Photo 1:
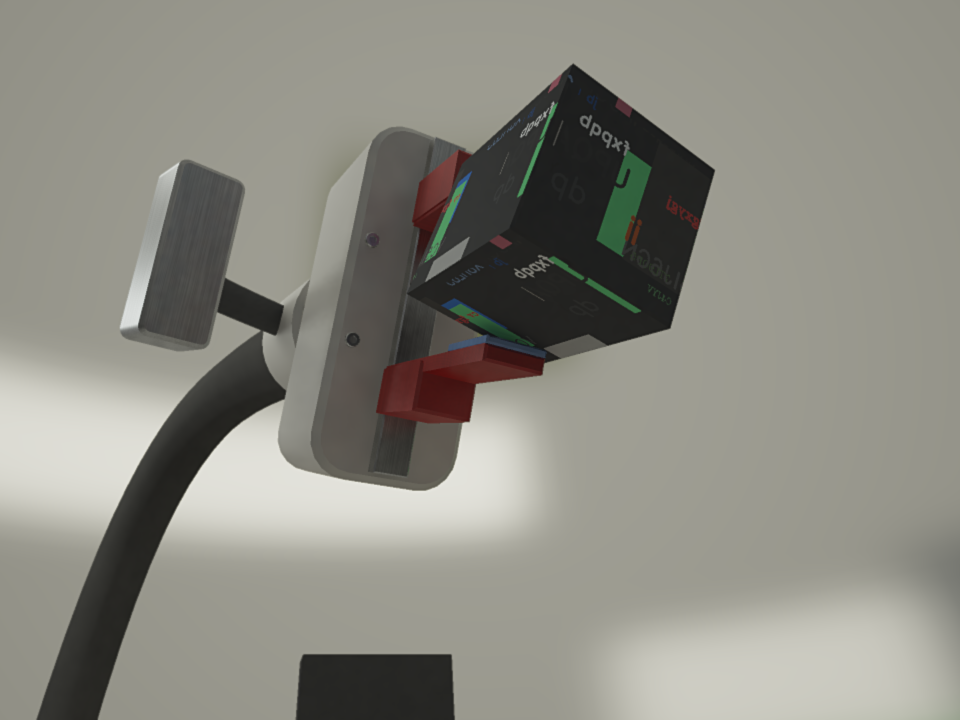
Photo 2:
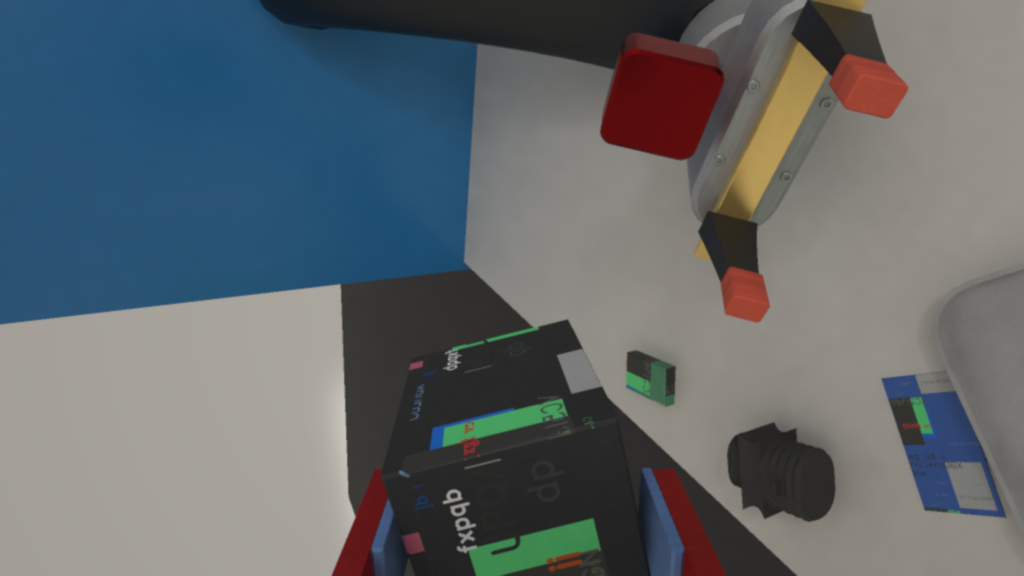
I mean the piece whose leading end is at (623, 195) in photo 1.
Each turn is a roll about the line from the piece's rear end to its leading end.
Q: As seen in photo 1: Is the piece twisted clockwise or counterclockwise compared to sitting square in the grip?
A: Clockwise

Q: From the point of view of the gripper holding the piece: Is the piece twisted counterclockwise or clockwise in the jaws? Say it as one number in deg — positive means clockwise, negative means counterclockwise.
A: -13

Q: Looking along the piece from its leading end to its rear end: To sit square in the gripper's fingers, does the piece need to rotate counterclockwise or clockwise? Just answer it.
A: Counterclockwise
